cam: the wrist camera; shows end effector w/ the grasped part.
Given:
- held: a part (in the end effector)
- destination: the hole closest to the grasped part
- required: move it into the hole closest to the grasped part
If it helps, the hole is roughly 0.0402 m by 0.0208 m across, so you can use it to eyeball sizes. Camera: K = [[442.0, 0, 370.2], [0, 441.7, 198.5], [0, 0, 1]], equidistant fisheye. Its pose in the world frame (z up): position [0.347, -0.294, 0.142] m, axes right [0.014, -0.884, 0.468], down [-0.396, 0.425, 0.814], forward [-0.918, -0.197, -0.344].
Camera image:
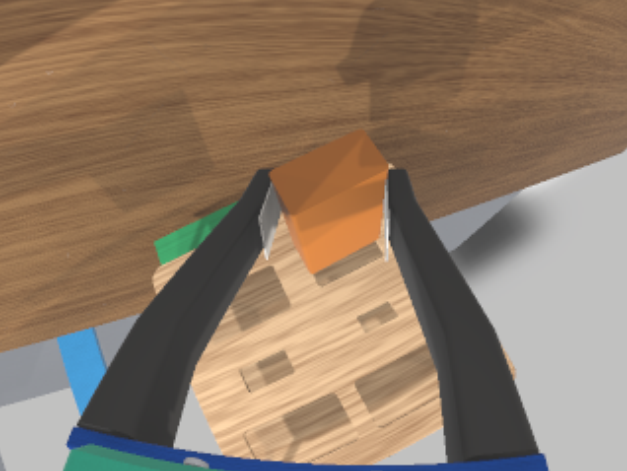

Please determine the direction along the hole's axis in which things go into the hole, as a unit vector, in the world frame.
[-1.00, 0.00, 0.00]
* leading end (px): (336, 239)
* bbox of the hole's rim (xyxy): [303, 223, 384, 286]
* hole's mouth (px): (343, 254)
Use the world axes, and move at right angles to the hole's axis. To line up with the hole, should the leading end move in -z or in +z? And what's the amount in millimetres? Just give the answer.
+z, 0.9 mm
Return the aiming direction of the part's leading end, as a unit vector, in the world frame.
[-1.00, 0.04, 0.05]
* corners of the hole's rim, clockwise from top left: (303, 254), (366, 223), (384, 254), (319, 286)
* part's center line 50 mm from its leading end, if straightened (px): (329, 200)
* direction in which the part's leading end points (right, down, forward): [-0.03, 0.45, 0.89]
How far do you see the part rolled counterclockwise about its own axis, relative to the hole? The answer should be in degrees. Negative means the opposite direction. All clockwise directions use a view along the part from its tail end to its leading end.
2.6
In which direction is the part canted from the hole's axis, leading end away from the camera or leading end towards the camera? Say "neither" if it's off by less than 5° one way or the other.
neither
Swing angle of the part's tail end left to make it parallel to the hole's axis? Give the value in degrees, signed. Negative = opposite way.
1.5
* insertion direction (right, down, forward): [-0.01, 0.40, 0.92]
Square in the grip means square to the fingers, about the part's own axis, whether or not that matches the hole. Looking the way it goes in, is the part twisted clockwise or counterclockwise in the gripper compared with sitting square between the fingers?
It's twisted counterclockwise in the gripper.
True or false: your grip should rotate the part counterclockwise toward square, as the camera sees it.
False
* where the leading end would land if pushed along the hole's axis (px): (339, 254)
